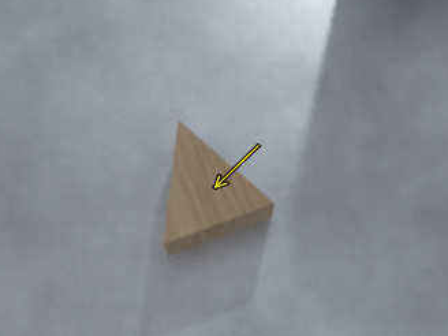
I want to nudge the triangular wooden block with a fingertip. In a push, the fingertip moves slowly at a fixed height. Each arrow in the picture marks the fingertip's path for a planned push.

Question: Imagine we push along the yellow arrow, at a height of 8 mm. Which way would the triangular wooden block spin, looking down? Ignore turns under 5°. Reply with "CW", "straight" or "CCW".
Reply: straight
